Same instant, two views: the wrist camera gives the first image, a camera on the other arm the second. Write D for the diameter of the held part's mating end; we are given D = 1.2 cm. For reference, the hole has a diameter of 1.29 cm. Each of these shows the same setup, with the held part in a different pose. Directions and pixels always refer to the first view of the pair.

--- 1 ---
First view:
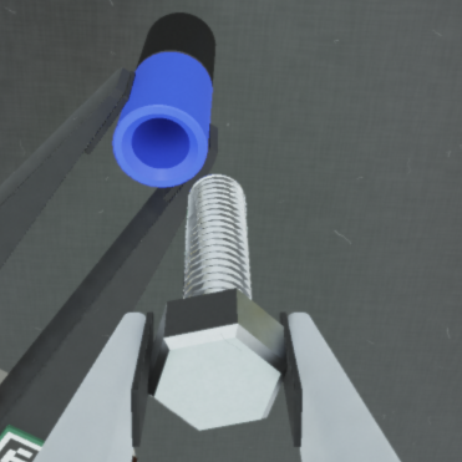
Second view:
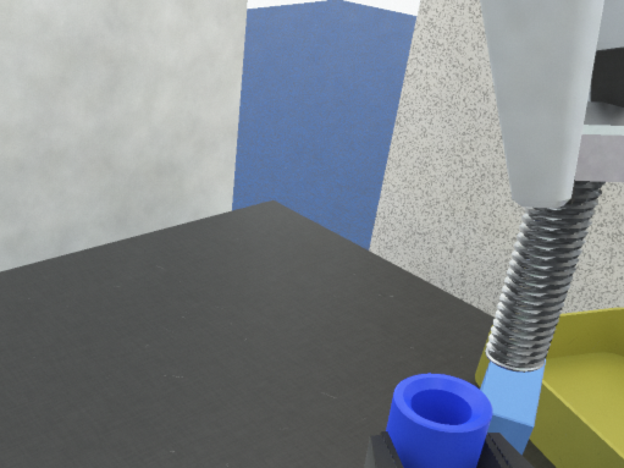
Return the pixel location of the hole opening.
(159,148)
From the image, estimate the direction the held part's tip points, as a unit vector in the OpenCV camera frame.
[0.00, -0.43, 0.90]

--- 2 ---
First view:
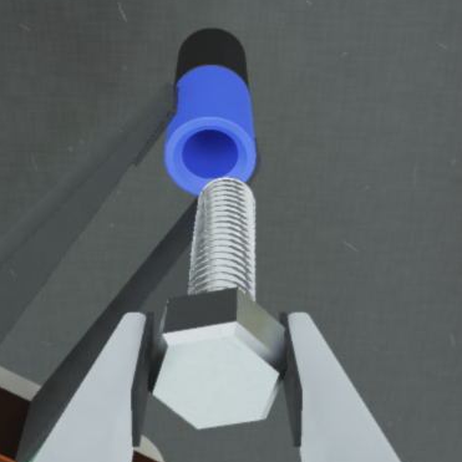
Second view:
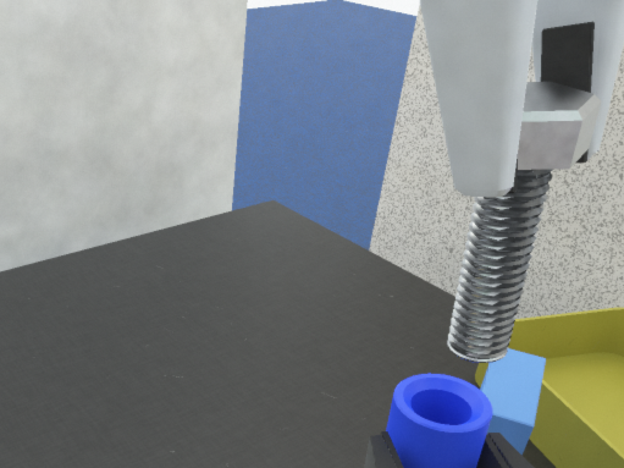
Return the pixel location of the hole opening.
(210,158)
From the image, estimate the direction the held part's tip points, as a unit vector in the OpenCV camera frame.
[0.05, -0.41, 0.91]
